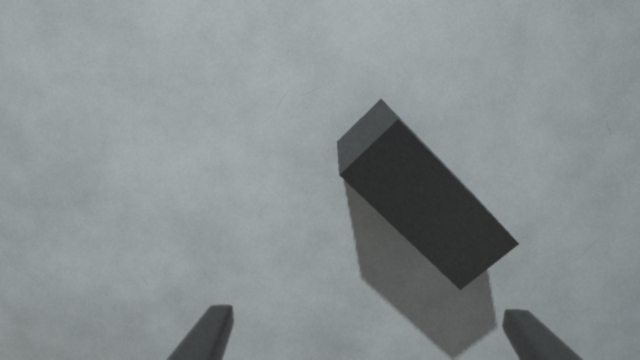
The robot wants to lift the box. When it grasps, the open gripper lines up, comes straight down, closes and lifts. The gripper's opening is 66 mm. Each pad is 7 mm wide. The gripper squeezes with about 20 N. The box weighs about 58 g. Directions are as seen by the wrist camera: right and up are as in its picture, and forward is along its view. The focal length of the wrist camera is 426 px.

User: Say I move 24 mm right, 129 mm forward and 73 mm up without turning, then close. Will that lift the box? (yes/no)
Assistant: no

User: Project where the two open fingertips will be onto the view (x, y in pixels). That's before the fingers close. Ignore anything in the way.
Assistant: [324, 108] and [444, 108]

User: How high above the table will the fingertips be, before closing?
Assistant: 26 mm

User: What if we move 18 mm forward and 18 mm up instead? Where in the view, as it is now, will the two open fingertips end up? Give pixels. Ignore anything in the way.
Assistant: [246, 233] and [475, 236]

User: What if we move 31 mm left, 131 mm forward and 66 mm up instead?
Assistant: [226, 121] and [345, 122]
